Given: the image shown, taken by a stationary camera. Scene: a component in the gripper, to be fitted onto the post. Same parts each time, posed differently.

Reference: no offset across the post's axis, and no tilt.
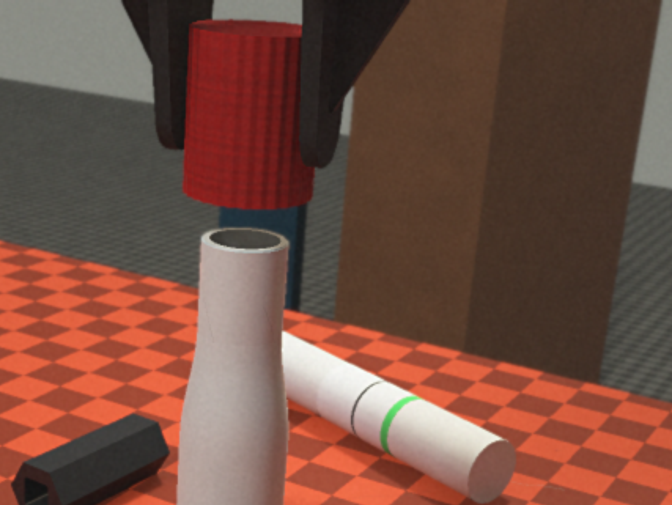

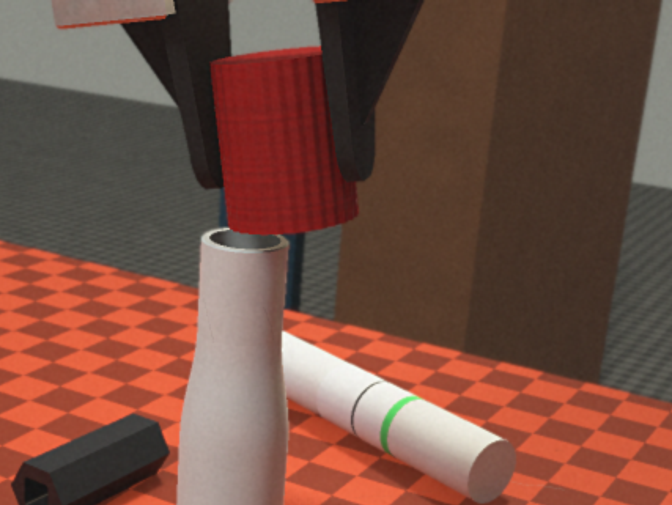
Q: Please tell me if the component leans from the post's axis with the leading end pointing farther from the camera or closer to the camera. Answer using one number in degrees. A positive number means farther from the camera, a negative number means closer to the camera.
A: -3

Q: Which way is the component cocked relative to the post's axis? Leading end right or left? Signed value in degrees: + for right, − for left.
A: 10

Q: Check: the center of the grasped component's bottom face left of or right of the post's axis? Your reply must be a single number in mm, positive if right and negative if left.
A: 7
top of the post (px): (245, 239)
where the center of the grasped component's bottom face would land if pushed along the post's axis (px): (291, 245)
